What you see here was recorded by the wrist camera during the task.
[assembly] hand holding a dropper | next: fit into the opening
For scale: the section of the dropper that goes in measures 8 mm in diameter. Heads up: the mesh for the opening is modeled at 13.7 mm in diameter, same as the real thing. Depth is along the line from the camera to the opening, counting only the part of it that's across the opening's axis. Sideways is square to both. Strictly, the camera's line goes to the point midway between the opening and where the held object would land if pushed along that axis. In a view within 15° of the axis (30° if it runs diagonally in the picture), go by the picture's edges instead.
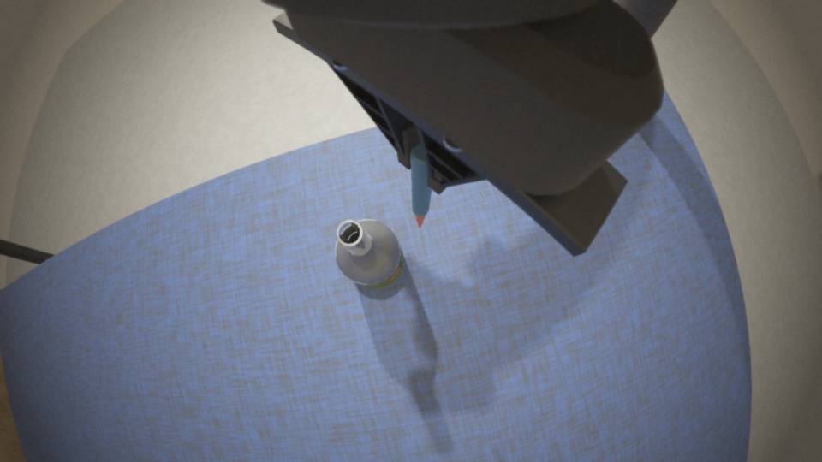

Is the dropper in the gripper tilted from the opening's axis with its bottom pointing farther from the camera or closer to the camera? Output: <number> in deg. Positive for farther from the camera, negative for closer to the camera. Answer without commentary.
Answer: -1.3
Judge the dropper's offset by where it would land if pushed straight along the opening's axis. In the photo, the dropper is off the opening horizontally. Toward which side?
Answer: The right side
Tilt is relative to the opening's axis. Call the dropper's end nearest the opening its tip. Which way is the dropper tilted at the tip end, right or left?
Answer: Left
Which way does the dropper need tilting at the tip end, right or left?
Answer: Right
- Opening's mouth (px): (349, 232)
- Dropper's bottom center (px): (419, 226)
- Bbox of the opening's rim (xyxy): [338, 222, 360, 243]
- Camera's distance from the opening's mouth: 19.7 cm
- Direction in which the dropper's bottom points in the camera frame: [0.01, 0.27, 0.96]
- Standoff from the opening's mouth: 3 mm
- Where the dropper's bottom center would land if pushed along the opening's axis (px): (419, 227)
